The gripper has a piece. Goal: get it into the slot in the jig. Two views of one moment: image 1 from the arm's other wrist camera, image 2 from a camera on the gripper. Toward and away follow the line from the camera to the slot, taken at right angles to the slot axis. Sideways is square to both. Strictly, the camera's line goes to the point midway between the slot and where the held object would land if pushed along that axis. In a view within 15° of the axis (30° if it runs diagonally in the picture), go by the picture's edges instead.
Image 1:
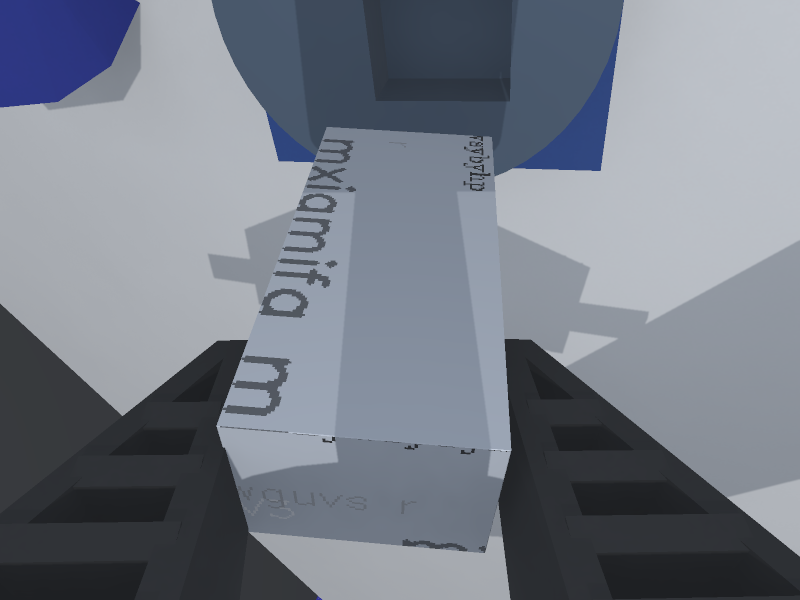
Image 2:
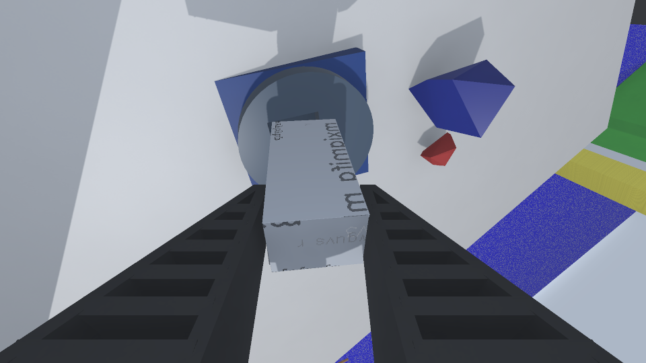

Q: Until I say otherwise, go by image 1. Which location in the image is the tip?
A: (407, 184)

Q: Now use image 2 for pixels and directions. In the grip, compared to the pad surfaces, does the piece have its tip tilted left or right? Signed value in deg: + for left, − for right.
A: +6

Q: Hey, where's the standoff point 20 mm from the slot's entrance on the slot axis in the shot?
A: (303, 151)

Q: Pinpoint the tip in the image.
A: (305, 141)

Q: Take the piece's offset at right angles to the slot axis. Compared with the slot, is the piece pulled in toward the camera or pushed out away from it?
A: Pulled in

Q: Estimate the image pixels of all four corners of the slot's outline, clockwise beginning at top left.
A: (267, 122), (318, 111), (323, 145), (276, 156)

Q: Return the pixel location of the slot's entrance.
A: (296, 134)

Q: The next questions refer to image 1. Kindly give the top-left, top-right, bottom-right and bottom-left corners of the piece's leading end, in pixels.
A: (326, 126), (491, 136), (478, 236), (333, 227)

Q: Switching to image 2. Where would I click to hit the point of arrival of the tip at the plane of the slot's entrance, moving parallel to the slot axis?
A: (293, 115)

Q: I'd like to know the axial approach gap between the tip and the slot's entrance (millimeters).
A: 32 mm

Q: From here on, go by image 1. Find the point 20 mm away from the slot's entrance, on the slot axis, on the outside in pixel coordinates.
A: (417, 91)

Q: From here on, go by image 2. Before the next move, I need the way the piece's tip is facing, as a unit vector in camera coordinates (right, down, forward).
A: [-0.11, -0.59, 0.80]

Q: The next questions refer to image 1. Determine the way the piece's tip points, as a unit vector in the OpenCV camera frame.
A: [0.08, -0.67, 0.74]

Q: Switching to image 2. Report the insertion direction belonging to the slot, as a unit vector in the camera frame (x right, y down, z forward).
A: [-0.25, -0.56, 0.79]

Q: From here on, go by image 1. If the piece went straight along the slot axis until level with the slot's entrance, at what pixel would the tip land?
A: (439, 105)

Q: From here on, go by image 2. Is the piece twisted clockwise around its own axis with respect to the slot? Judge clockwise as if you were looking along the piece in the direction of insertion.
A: Yes

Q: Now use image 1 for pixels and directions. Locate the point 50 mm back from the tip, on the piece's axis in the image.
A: (375, 414)

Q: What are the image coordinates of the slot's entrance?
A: (438, 48)

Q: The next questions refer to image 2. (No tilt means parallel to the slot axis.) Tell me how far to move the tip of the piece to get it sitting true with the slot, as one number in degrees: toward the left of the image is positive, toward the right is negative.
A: 8°

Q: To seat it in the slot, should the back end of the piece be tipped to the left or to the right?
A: right

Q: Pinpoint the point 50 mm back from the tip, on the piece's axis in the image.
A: (314, 218)
